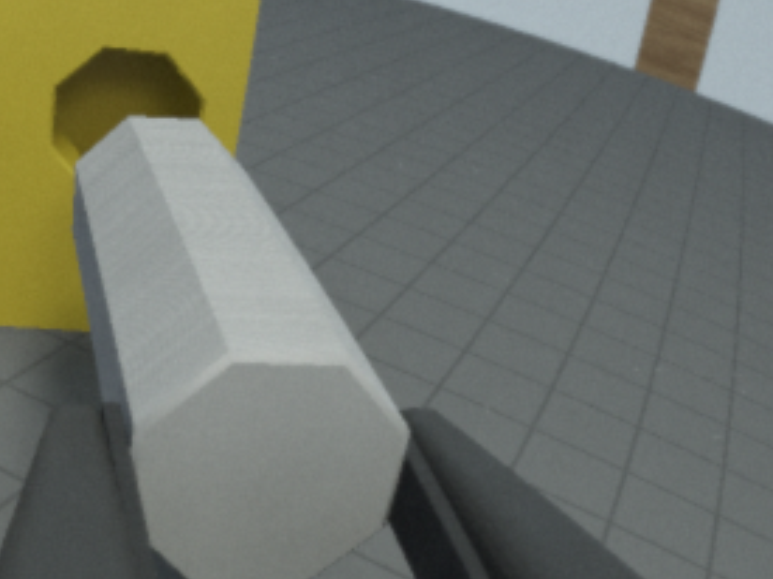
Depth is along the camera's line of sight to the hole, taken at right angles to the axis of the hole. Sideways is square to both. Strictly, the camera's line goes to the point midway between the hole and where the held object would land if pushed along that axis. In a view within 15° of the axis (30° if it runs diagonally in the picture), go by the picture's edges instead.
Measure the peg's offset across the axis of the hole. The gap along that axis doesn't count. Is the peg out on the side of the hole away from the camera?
Yes
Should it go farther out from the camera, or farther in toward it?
Farther in toward the camera, 1.6 mm.
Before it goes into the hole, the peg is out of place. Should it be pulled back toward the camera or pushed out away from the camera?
Pulled back
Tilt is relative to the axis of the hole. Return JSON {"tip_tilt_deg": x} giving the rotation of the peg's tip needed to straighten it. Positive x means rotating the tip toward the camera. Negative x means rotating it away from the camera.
{"tip_tilt_deg": 3}
